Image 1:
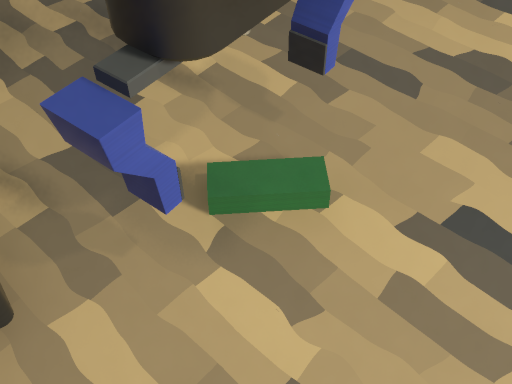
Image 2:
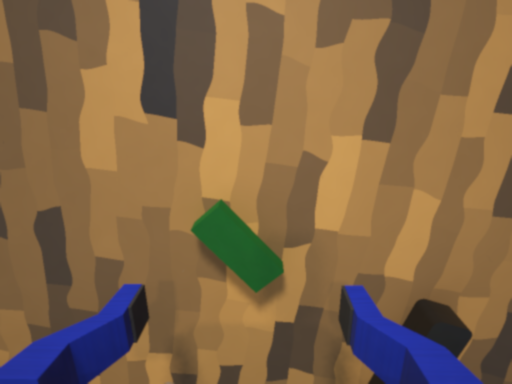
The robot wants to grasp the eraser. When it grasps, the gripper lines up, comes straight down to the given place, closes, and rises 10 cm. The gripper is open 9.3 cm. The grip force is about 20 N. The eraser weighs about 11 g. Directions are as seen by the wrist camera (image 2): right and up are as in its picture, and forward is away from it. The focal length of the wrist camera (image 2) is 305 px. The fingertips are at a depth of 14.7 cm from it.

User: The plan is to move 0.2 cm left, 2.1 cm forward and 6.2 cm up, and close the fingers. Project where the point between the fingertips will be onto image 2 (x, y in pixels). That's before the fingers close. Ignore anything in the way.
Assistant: (241, 175)

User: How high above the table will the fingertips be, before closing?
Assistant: 0.3 cm

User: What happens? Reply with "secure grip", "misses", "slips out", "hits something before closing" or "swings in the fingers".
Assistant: misses
